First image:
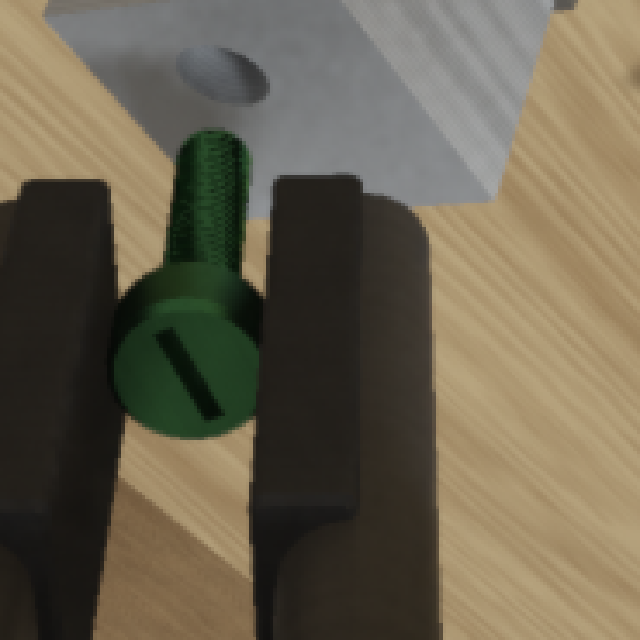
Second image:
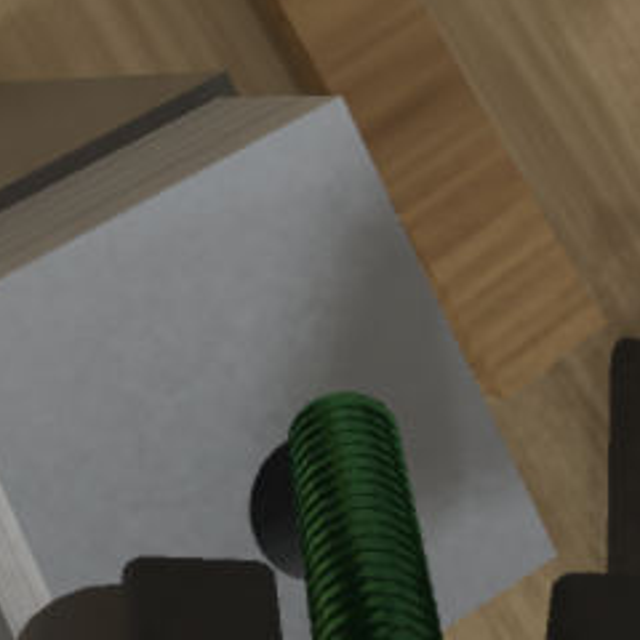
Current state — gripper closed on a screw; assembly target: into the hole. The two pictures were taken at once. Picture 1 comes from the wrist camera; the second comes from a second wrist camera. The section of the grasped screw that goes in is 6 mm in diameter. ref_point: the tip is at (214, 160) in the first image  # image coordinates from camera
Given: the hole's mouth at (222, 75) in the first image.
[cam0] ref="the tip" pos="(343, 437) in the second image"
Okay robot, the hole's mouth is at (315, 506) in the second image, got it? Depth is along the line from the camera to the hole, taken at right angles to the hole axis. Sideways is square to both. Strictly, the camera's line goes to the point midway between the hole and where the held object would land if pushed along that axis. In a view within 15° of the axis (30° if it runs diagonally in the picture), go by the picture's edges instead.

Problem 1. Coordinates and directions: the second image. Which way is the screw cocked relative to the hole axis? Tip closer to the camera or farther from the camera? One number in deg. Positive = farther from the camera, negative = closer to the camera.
3

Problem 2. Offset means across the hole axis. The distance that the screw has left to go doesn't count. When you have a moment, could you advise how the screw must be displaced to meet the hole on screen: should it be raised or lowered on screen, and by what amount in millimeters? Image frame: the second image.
Lowered, 3.8 mm

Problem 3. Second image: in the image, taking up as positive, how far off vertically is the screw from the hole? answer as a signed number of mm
+3.8 mm

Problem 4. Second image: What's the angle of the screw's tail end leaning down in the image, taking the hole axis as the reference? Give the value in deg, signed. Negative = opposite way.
33

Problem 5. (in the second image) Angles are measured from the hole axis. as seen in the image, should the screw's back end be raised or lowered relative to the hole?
it should be raised.

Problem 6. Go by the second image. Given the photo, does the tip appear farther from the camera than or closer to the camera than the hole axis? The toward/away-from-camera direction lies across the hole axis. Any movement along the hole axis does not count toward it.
closer
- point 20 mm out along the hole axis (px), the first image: (144, 290)
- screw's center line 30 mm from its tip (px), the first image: (190, 361)
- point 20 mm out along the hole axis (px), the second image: (485, 587)
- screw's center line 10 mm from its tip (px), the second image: (365, 573)
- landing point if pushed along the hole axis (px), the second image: (306, 423)
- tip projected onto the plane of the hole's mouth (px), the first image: (233, 108)
